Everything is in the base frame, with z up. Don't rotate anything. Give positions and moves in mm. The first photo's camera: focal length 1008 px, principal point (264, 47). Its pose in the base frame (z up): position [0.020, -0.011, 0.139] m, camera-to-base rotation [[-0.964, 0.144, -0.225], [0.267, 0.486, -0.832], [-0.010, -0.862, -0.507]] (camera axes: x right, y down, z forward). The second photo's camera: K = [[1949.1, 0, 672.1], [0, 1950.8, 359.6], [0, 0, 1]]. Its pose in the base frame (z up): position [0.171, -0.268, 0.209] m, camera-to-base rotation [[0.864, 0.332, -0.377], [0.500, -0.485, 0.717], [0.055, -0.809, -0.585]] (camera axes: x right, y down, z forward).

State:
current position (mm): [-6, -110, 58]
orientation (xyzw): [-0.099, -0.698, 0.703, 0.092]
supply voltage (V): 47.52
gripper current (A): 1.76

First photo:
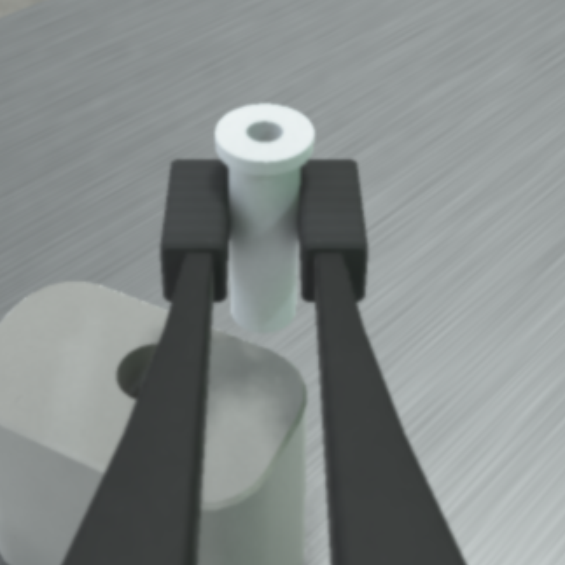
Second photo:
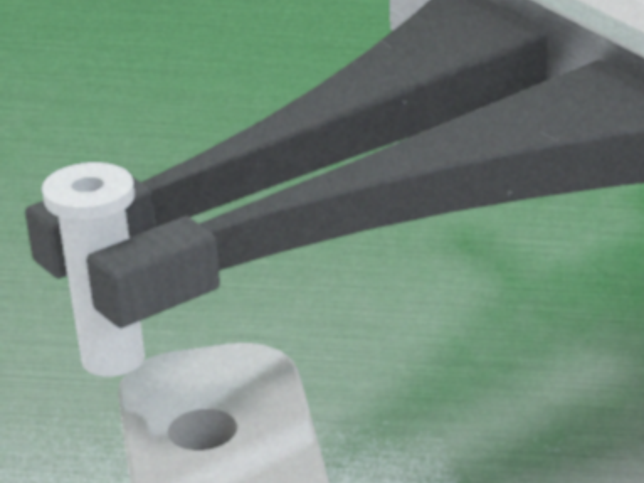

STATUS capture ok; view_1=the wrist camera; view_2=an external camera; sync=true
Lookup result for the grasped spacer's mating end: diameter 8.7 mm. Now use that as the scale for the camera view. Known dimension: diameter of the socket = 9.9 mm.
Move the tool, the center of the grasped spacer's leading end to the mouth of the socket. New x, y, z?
[9, -109, 51]
